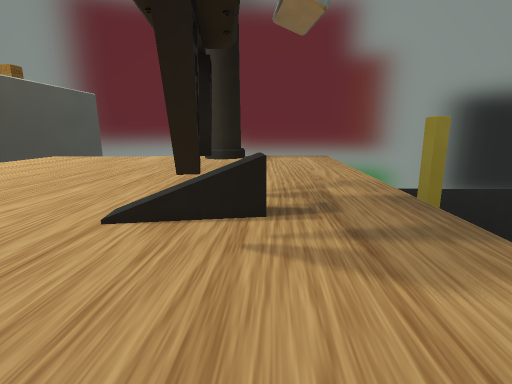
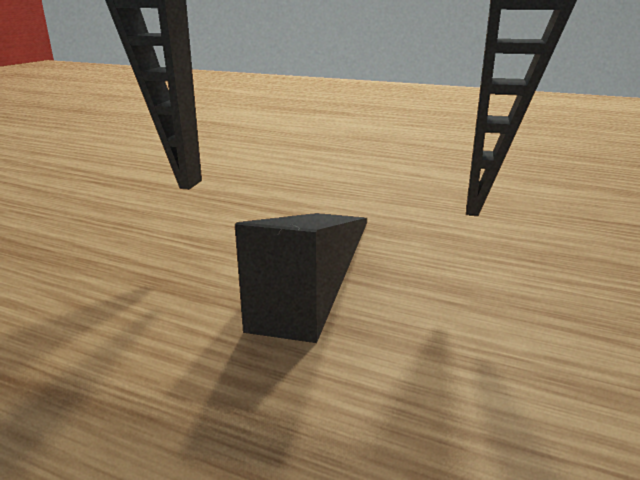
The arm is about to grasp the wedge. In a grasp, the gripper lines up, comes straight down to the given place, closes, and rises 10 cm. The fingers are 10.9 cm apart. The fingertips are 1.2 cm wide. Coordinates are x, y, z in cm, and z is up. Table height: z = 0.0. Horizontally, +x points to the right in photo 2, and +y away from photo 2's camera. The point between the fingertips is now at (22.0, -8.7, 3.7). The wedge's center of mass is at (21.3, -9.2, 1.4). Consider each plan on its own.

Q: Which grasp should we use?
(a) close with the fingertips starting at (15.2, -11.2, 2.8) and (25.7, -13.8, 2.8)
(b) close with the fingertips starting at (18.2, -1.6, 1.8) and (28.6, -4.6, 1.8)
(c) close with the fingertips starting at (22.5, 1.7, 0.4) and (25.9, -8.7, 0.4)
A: (a)

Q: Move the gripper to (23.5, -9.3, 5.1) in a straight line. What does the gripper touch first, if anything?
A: Nothing

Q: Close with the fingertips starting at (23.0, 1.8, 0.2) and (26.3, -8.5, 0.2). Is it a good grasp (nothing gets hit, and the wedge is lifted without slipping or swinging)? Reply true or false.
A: false

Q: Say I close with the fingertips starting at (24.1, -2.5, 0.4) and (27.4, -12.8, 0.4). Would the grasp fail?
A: Yes.

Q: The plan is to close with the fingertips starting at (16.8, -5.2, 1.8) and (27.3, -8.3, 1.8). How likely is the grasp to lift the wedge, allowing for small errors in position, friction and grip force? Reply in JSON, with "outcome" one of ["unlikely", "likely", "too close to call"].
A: {"outcome": "too close to call"}

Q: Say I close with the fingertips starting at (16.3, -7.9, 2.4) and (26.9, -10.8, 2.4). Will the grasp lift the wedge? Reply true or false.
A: true

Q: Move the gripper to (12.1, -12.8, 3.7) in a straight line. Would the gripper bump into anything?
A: Yes.

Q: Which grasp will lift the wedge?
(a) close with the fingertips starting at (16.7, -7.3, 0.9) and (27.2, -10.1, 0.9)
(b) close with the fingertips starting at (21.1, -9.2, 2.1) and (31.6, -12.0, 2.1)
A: (a)

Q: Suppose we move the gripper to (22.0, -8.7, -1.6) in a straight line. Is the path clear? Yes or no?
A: No

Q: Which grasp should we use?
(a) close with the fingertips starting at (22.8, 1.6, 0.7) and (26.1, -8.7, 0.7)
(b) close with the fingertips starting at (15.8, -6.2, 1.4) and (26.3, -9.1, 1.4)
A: (b)

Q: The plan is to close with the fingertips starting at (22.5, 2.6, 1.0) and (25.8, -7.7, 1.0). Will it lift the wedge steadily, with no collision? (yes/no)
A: no

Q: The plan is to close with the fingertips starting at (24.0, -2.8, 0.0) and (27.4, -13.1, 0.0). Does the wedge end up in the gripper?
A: No.

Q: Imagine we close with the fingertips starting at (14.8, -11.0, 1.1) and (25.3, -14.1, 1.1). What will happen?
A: It's held firmly, and lifts cleanly.
